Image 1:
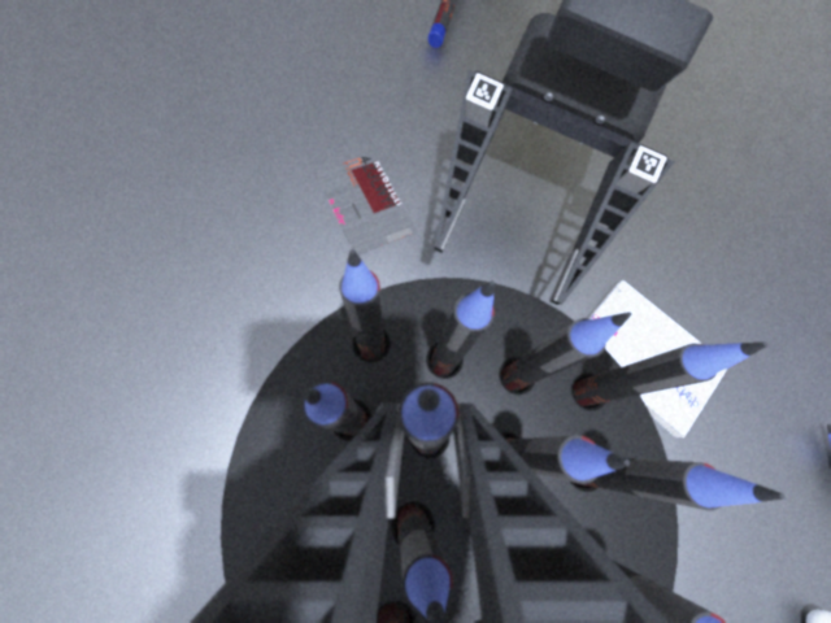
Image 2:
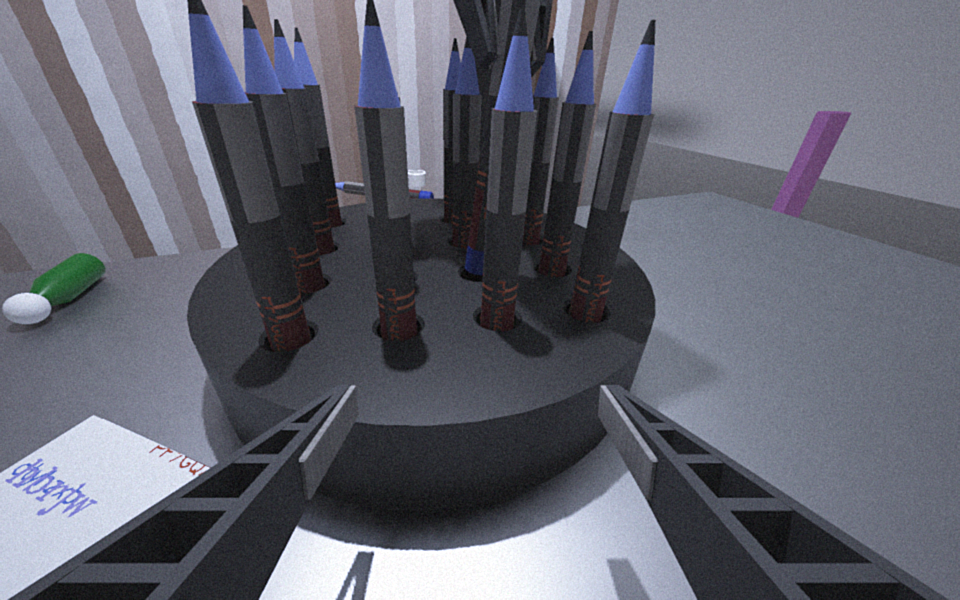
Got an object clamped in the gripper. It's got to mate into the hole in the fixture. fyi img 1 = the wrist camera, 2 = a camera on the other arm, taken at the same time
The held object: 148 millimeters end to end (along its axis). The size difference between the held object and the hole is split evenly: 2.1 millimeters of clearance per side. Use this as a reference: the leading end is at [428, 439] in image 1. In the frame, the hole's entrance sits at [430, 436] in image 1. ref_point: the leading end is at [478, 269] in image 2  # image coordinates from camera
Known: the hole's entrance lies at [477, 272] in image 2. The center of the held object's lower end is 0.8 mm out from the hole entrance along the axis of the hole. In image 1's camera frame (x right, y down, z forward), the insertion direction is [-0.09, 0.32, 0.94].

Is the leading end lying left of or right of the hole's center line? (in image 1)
Left
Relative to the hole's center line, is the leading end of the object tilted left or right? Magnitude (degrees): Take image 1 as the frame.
5° right
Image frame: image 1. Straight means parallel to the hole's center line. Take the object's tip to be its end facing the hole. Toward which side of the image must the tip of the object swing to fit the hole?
Left
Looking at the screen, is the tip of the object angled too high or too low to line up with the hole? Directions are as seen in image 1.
Too low
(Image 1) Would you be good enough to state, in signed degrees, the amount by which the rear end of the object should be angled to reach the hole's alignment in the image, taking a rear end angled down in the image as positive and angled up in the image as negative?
+2°
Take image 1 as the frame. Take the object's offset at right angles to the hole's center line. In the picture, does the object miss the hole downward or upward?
It misses downward in the picture.
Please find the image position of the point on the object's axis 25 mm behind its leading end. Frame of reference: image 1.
[428, 436]
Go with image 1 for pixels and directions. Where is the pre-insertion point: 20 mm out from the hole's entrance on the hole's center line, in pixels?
[433, 435]
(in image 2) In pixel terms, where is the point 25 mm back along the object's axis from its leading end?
[484, 228]
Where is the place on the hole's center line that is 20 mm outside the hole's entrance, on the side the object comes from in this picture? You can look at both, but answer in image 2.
[479, 239]
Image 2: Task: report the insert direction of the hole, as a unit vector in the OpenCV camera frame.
[-0.04, 0.85, 0.52]
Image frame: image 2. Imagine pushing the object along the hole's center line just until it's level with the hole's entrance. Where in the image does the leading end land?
[478, 270]
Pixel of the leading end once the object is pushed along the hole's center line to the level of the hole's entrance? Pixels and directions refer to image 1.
[428, 439]
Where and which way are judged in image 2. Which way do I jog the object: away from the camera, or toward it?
toward
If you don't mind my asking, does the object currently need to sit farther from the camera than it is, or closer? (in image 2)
closer
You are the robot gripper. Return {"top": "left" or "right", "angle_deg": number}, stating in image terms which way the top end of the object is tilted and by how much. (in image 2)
{"top": "right", "angle_deg": 6}
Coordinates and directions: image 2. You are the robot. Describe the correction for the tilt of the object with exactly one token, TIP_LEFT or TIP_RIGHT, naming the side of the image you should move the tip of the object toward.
TIP_RIGHT
